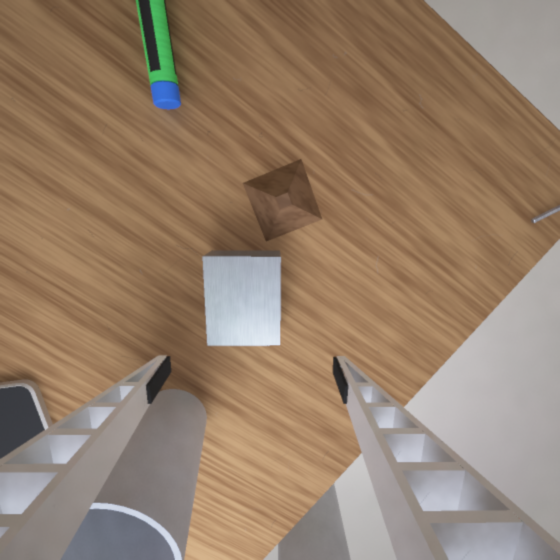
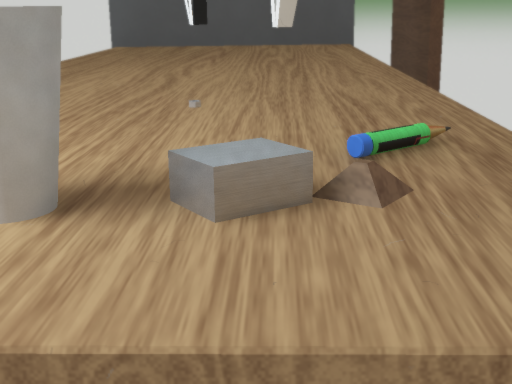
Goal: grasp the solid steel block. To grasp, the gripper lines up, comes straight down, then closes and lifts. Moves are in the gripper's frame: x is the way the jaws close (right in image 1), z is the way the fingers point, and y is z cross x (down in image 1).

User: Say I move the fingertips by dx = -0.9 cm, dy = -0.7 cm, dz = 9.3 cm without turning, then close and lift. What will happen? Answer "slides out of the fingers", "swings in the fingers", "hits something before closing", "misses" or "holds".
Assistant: holds

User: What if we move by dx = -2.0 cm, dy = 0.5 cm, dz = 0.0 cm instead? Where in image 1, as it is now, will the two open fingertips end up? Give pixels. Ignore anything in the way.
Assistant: [130, 373] and [291, 373]

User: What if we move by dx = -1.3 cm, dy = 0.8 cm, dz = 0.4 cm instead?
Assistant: [148, 374] and [304, 374]

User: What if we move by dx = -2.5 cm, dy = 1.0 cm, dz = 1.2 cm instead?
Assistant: [132, 369] and [280, 369]

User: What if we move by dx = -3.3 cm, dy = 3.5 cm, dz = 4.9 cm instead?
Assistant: [149, 373] and [265, 373]
